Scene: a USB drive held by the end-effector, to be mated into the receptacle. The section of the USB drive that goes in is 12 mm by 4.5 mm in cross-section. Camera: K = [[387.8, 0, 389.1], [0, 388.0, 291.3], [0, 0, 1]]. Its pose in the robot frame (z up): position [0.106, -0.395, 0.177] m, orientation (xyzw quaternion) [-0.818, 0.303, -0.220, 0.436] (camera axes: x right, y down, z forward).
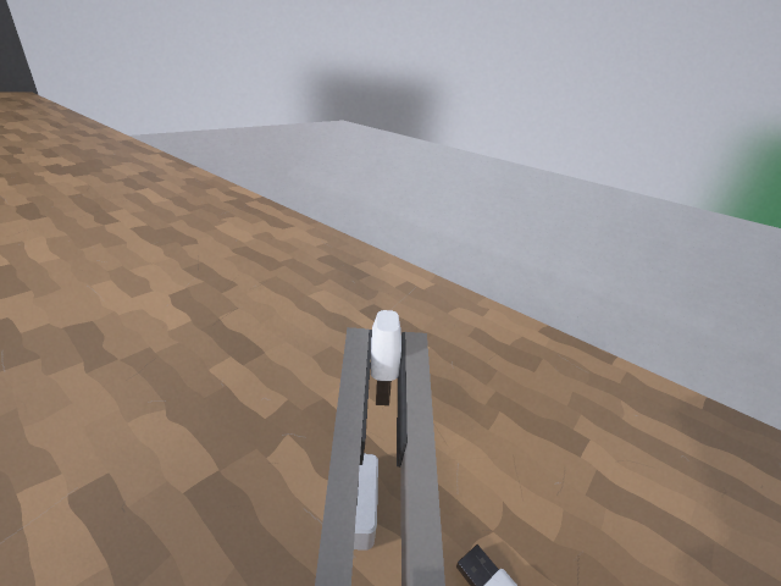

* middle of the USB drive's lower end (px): (382, 392)
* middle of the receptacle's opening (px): (352, 492)
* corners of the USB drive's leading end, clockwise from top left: (376, 379), (389, 380), (389, 406), (375, 405)
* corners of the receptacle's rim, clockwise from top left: (348, 478), (358, 479), (357, 506), (345, 506)
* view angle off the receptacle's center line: 31°
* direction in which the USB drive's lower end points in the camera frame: [-0.06, 0.86, 0.51]
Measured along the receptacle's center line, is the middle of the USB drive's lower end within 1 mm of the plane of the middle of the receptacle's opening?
no
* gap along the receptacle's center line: 66.4 mm
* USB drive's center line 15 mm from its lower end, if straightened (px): (386, 358)
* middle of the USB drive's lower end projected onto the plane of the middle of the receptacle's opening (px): (369, 503)
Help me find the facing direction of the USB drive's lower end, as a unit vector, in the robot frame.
[0.01, -0.04, -1.00]
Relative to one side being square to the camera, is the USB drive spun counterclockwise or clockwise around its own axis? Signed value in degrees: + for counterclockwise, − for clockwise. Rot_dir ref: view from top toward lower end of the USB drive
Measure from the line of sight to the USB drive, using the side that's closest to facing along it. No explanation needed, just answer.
+3
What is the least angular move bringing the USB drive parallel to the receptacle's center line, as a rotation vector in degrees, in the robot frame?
[2, 1, 0]
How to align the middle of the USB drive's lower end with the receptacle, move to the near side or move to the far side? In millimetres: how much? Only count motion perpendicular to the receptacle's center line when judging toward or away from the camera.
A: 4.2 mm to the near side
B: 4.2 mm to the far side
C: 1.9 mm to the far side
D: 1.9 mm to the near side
B
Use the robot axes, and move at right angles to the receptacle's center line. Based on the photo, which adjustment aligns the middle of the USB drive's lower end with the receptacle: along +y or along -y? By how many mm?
8.3 mm +y
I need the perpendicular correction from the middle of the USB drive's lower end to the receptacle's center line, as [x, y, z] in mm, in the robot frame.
[-2.3, 8.3, 0.0]
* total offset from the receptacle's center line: 8.6 mm
